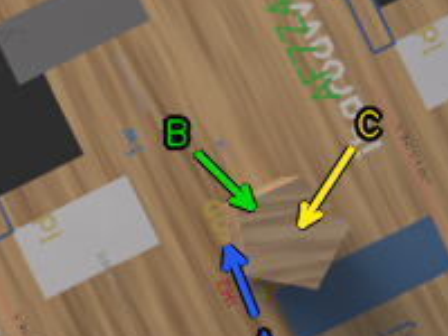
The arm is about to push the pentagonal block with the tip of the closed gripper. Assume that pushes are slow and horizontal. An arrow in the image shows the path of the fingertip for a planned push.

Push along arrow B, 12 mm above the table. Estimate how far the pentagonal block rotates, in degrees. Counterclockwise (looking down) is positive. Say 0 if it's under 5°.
0
